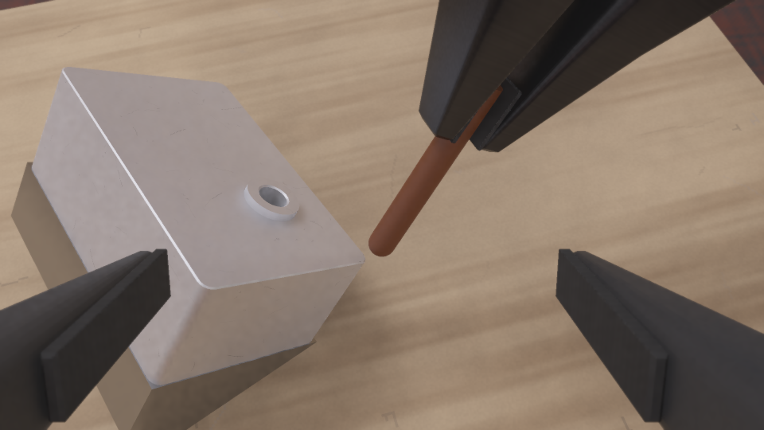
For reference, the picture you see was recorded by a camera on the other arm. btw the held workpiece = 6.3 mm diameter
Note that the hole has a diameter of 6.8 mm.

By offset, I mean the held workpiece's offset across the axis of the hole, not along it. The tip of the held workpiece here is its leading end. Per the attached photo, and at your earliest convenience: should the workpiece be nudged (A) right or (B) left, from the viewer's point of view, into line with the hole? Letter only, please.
B
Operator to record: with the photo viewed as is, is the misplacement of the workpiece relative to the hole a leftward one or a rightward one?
Rightward
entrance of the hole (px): x=273, y=195
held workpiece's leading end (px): x=375, y=252
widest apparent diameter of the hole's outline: 30 px
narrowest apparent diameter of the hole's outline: 16 px
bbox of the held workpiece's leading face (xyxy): [370, 248, 381, 257]
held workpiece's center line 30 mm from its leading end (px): x=443, y=150
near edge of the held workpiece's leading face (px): x=374, y=255
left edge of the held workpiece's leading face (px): x=370, y=249
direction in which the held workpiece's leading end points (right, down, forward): [-0.48, 0.74, 0.48]
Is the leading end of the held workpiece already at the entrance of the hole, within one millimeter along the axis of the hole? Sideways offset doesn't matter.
yes
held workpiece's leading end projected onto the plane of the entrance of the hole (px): x=375, y=253
